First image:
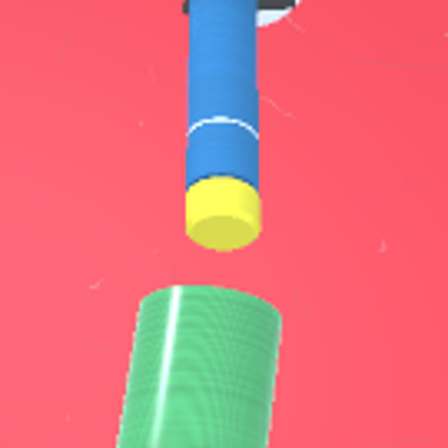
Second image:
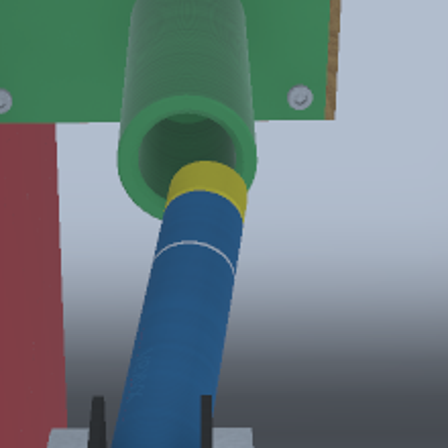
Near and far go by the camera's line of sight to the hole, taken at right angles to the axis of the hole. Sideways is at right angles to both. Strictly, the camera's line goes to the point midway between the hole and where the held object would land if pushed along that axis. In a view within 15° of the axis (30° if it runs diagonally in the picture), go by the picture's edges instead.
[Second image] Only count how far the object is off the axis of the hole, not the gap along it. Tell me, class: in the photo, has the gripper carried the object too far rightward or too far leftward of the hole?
It has carried it too far rightward.
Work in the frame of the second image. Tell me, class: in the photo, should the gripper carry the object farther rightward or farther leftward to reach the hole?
It should carry it farther leftward.
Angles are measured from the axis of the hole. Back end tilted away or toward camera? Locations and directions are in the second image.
away
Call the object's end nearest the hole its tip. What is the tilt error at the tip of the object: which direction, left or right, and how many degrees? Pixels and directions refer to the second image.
Right, 7°
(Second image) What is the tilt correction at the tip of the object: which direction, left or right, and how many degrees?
Left, 7°
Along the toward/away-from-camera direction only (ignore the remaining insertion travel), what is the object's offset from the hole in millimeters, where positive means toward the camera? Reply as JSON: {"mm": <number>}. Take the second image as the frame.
{"mm": 2}
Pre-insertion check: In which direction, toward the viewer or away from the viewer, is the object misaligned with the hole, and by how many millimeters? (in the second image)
Toward the viewer, 2 mm
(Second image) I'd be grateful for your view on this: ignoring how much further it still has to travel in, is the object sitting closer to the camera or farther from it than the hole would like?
closer
